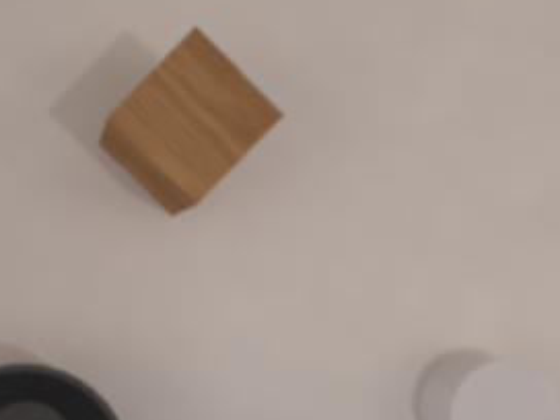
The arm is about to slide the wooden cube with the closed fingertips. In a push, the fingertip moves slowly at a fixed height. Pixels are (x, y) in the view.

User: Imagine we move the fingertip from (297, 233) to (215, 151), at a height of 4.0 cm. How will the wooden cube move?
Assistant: It slides along with almost no turn.
